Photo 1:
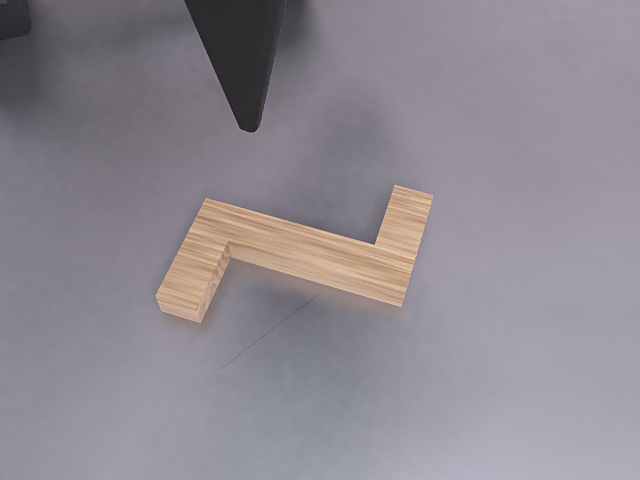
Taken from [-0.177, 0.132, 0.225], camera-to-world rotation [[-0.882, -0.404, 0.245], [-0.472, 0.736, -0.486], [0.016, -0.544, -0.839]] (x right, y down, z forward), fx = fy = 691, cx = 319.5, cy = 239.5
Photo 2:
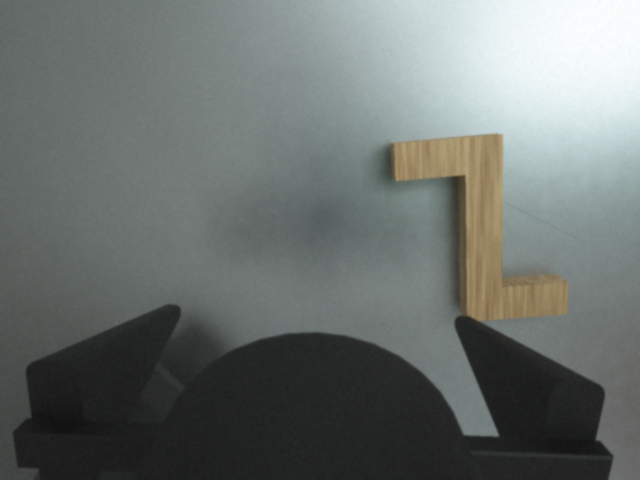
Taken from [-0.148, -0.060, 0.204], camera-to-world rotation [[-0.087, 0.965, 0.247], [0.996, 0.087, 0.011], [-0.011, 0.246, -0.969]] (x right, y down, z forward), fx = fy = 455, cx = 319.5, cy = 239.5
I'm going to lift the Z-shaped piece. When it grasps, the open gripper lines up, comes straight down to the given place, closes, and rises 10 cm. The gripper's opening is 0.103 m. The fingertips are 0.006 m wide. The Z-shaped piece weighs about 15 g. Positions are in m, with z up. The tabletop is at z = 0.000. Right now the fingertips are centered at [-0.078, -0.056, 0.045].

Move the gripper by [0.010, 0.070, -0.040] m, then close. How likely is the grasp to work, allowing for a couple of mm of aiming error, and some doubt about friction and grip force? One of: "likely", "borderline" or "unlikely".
borderline
